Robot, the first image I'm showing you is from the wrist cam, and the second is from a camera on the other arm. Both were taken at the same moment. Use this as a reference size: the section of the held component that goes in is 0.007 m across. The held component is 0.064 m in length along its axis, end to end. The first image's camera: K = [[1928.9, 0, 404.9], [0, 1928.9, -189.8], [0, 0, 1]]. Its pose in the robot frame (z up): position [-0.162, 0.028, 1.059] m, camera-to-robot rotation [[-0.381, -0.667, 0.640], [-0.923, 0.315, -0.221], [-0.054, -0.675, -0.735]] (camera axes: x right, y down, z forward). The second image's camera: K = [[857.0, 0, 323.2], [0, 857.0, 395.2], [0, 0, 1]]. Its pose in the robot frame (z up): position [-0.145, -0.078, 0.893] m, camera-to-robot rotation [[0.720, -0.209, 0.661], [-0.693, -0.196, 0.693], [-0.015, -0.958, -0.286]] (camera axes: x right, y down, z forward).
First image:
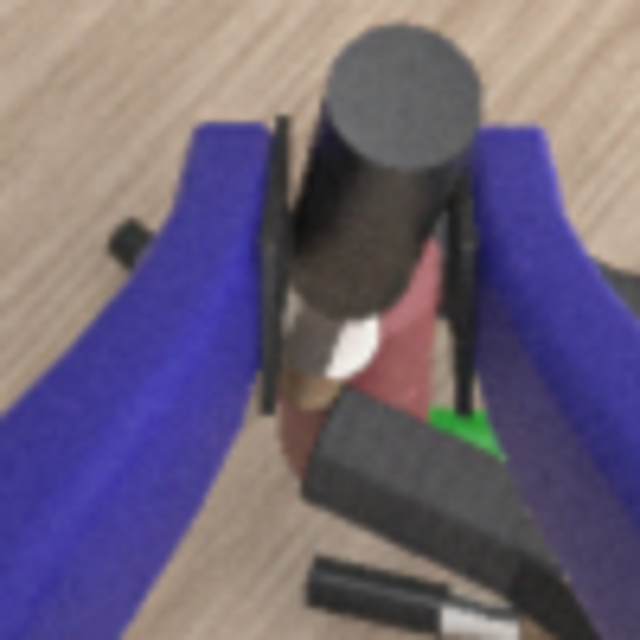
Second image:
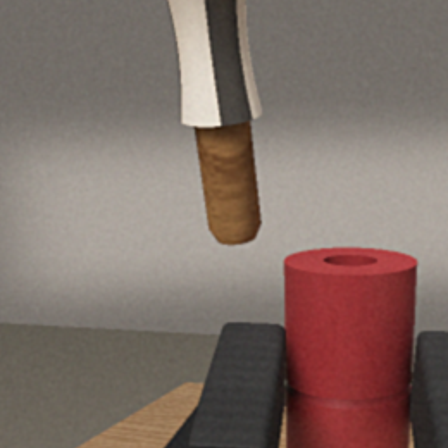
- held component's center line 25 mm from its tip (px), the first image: (337, 288)
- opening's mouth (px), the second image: (350, 260)
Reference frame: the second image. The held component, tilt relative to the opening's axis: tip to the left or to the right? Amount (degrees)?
4.5° right
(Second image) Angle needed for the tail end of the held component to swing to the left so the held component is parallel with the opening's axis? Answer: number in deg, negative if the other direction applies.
-4.5
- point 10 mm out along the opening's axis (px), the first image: (353, 214)
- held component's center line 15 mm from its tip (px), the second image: (222, 122)
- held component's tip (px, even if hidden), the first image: (306, 379)
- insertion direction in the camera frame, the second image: [0.00, 0.94, 0.35]
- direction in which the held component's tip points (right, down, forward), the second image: [0.07, 0.86, 0.51]
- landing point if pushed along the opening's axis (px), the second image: (237, 261)
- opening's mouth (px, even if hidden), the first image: (353, 263)
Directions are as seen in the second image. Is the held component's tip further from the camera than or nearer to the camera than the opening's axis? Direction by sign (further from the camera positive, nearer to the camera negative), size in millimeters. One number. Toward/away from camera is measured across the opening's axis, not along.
-0.7
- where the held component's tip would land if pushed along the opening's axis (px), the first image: (307, 393)
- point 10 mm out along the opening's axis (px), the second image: (351, 184)
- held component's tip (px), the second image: (236, 238)
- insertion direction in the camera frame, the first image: [-0.02, 0.67, 0.74]
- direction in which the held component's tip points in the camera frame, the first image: [-0.15, 0.56, 0.81]
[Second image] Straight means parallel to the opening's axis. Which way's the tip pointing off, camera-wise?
Away from the camera.
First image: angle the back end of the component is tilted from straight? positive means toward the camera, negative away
+7.8°
